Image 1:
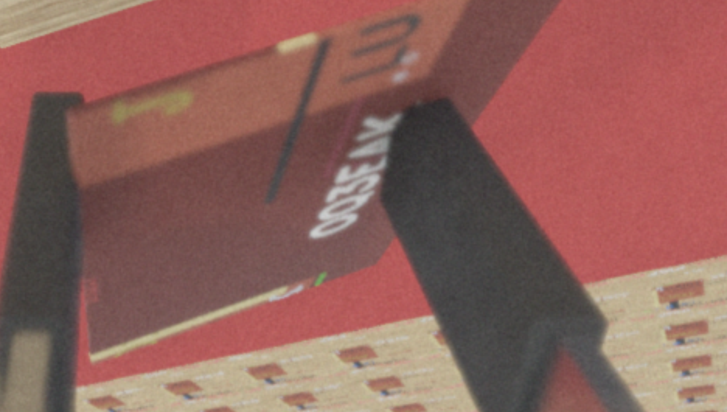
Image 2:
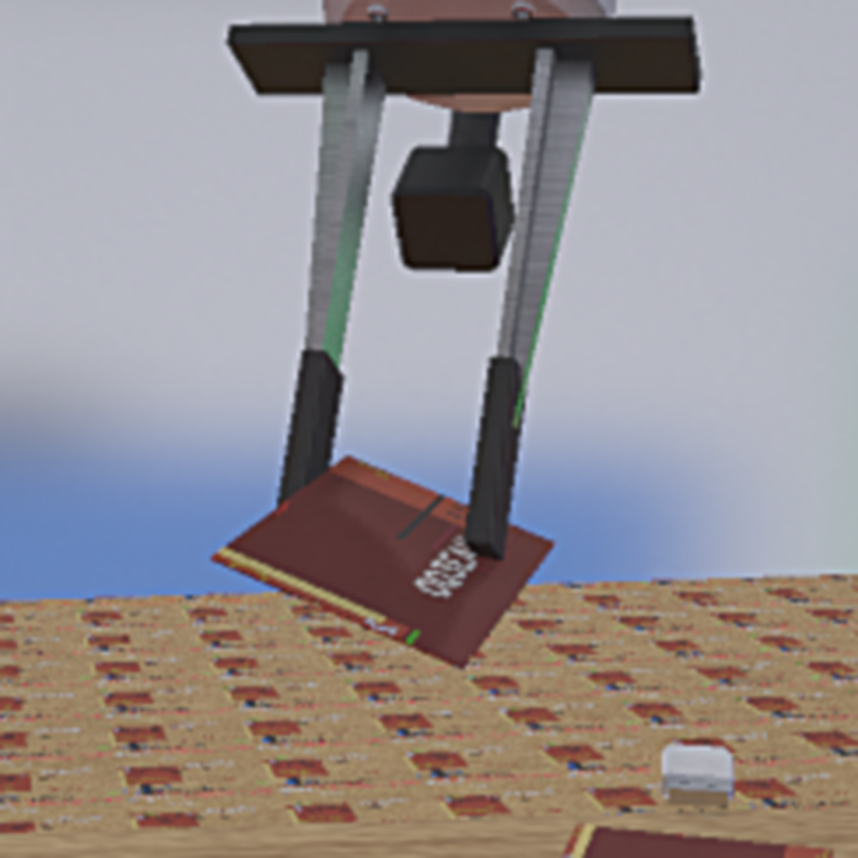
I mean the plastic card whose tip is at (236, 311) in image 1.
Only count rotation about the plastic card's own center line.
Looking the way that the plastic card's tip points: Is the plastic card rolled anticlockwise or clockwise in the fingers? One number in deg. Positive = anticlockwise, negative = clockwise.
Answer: 20
